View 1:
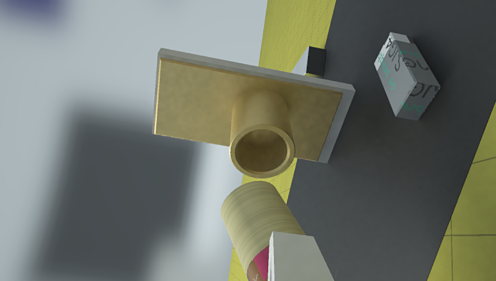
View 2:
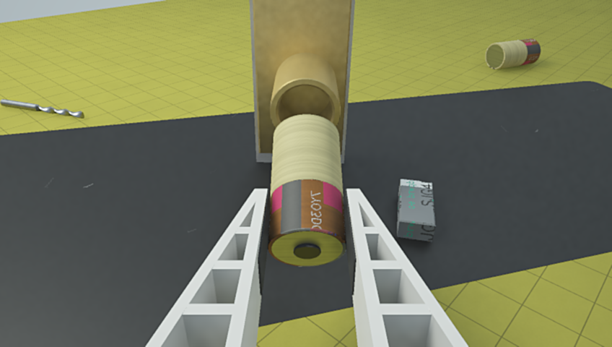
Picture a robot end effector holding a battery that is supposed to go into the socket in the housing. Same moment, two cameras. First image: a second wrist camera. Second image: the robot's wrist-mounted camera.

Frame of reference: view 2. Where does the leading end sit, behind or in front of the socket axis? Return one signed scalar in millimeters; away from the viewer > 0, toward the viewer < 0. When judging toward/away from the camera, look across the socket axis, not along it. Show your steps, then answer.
View 2: leading end at [306, 137], socket at [305, 112]
View 1: leading end at [249, 204], socket at [262, 152]
Let g be the gap along the axis, d the offset away from view 2's camera, and s the offset to the right in view 2
s ≈ 0.5 mm
In view 2 it looks 9.7 mm out along the axis: 0.39 g + 0.92 d = 9.7
In view 1 it looks 21.3 mm out along the axis: 0.57 g + 0.21 d - 0.8 s = 21.3
Solving: g = 40.5 mm, d = -6.6 mm
So: -6.6
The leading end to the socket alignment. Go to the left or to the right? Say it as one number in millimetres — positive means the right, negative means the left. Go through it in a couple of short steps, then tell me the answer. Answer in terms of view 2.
Leading end at [306, 137], socket at [305, 112]
Gap along the axis ≈ 40.8 mm
Pushed straight in, it lands at [306, 99]
Its miss has a component of 1.1 px to the right
Scale that way ≈ 2.08 px/mm
Offset = 1.1 / 2.08 = 0.5 mm
So: -0.5
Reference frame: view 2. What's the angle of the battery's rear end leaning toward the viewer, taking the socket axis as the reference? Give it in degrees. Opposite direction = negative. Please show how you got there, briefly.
Leading end at [306, 137]
50 mm back along its center line: [307, 249]
If it were straight, that would be at [306, 210]
The difference has a component of 45.5 px away from the viewer
At about 2.52 px/mm, that's 45.5 / 2.52 = 18.1 mm
Its rear end leans asin(18.1 / 50) = 21° that way, so its leading end points toward the viewer
So: -21
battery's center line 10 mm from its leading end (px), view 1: [258, 221]
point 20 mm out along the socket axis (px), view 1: [263, 176]
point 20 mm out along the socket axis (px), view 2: [305, 130]
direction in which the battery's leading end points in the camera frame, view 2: [-0.01, -0.78, 0.62]
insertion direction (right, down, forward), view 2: [0.00, -0.51, 0.86]
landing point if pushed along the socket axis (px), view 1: [249, 150]
